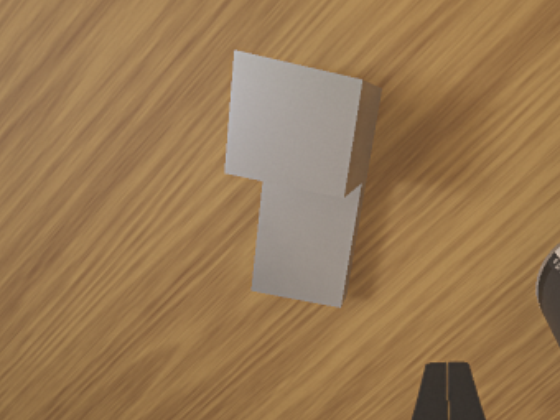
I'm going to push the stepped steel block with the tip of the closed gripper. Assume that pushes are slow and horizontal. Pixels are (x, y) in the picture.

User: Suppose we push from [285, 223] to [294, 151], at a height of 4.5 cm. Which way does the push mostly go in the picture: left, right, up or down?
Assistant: up

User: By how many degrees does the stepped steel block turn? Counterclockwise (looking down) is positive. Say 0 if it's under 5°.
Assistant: 0
